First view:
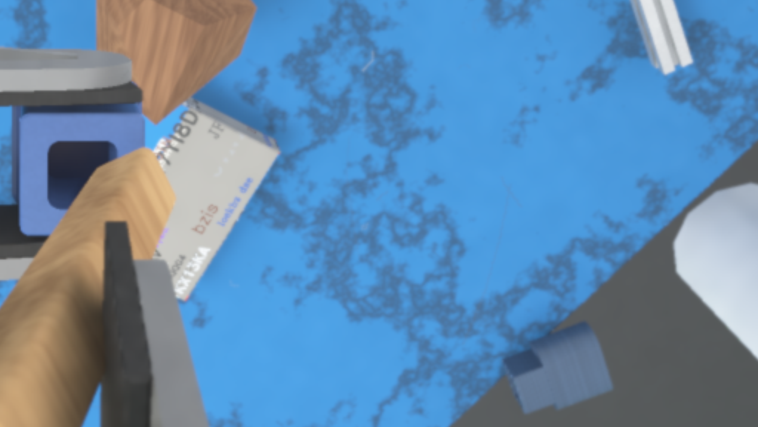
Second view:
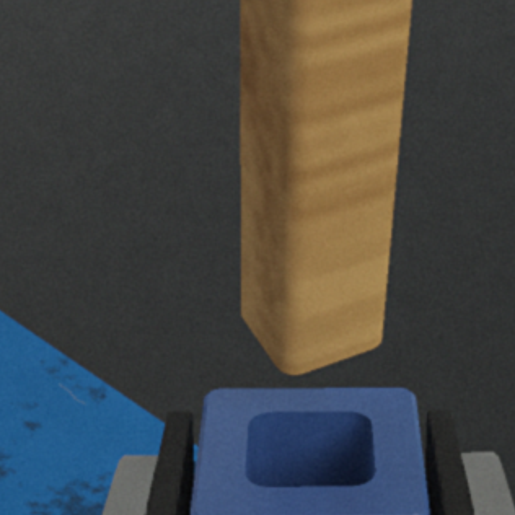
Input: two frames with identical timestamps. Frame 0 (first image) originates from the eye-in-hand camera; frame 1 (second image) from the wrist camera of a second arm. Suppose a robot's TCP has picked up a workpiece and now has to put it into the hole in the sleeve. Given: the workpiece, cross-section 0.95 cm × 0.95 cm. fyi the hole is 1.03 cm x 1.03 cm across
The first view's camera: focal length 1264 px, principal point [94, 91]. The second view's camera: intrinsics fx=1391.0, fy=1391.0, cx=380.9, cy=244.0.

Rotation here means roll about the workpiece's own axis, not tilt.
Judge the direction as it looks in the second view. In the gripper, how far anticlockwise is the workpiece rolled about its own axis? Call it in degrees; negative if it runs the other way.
27.7
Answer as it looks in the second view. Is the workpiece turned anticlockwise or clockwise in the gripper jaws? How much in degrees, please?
27.7° anticlockwise
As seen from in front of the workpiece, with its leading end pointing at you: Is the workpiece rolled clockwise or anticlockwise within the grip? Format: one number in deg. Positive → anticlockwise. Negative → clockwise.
-27.7
